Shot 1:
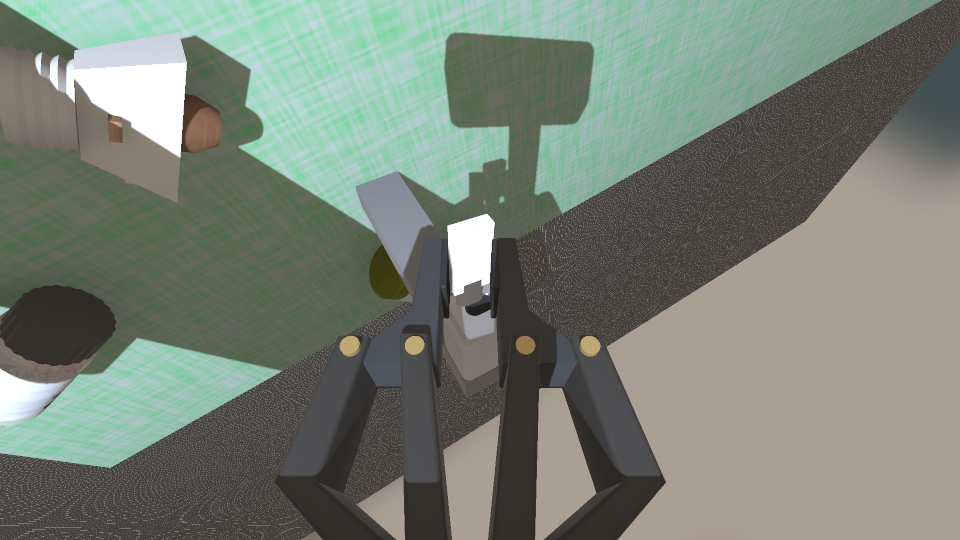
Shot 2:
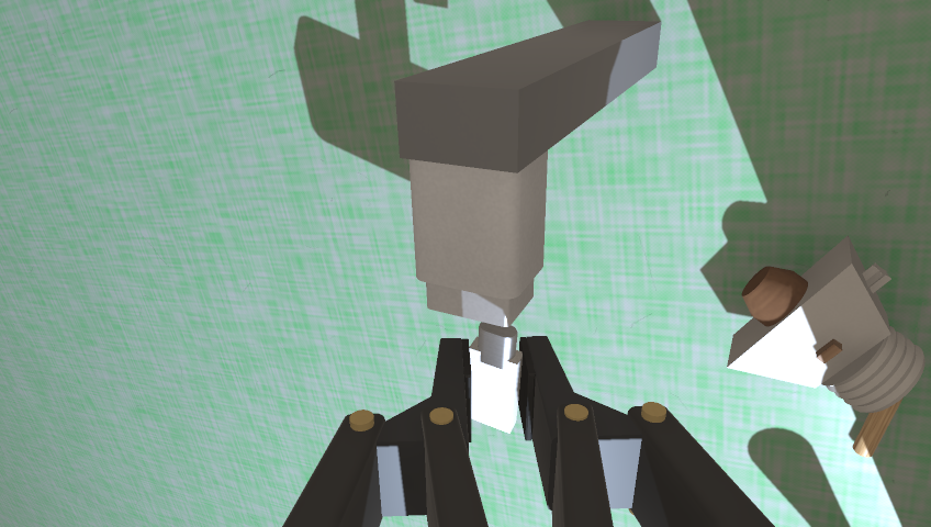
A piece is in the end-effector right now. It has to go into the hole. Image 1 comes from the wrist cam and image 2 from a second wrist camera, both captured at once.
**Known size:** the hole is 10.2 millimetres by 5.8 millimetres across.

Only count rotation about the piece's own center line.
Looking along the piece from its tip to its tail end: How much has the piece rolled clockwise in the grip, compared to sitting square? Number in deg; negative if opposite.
28

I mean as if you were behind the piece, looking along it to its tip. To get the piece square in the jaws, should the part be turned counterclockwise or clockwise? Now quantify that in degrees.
28 degrees clockwise

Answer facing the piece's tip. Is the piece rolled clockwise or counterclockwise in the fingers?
clockwise

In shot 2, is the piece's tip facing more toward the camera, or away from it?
toward
